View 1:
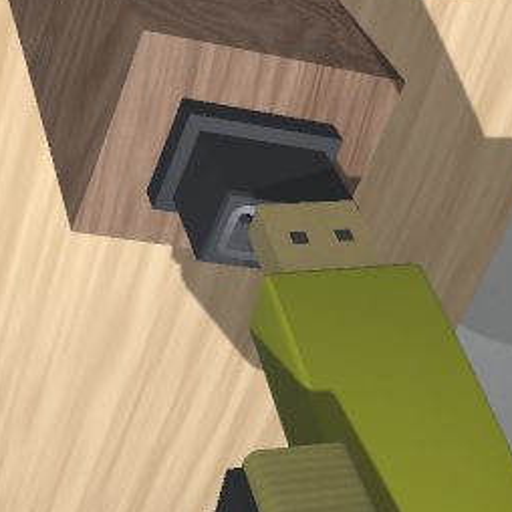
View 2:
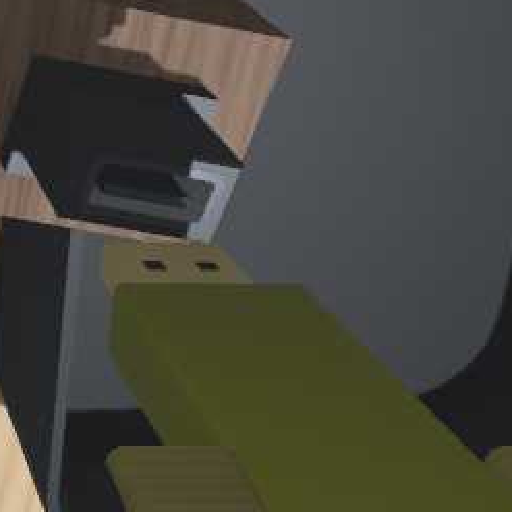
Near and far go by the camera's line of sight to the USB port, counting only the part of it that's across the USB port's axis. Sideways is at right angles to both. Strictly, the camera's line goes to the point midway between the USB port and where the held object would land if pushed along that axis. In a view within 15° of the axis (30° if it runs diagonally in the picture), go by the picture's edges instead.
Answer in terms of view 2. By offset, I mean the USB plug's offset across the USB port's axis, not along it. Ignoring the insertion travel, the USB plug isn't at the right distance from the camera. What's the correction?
Bring it closer to the camera.

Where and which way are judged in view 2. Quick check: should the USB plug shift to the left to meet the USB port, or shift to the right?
It should shift to the right.

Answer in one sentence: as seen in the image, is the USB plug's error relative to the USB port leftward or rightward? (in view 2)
Its error is leftward.

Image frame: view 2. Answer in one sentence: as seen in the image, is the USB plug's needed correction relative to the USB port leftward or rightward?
Its needed correction is rightward.

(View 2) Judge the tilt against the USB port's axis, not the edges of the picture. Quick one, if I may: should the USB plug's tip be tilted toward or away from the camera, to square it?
Toward

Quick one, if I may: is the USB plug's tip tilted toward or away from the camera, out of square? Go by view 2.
Away

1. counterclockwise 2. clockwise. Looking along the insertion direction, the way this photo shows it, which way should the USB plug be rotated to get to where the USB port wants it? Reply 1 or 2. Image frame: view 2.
2

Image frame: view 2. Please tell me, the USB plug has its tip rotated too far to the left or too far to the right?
Too far to the left.
